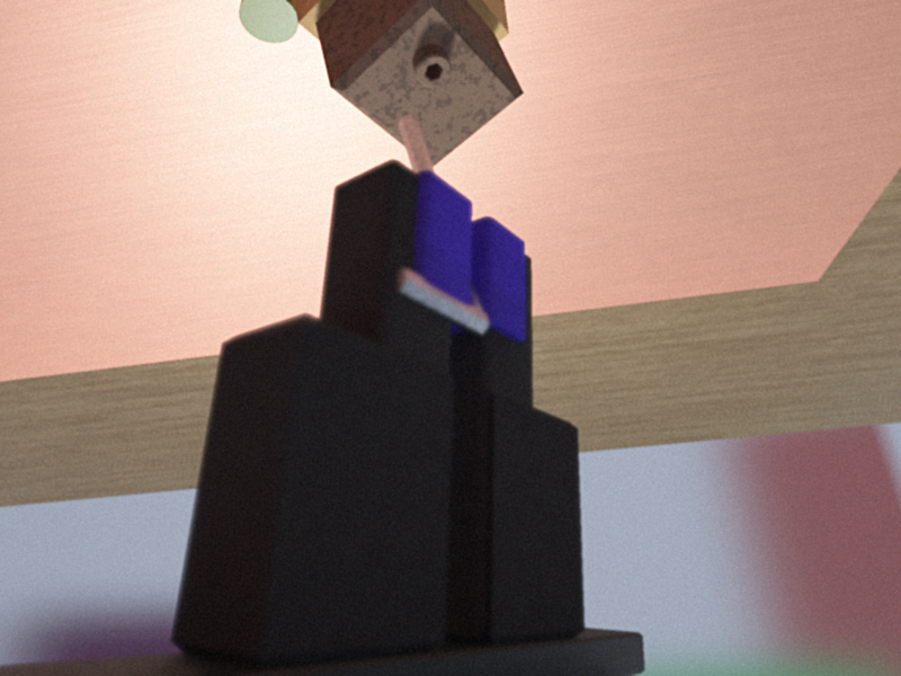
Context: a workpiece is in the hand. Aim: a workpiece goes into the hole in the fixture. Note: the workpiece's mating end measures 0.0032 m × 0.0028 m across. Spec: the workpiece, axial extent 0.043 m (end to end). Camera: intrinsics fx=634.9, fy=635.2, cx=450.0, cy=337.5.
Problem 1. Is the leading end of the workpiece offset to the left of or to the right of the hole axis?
Left

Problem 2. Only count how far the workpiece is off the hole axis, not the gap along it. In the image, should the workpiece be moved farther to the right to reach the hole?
Yes

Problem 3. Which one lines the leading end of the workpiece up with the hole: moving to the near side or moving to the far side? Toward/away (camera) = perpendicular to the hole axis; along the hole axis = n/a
Far side

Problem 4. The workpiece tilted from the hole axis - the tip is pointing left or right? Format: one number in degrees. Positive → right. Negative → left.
0

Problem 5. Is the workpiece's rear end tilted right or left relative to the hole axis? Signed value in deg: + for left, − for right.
0
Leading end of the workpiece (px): [407, 121]
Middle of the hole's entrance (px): [434, 71]
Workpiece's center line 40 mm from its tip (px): [469, 309]
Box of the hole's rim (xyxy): [425, 63, 443, 80]
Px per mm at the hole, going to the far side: 4.2
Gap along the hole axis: 27 mm
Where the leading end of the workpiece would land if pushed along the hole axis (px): [377, 30]
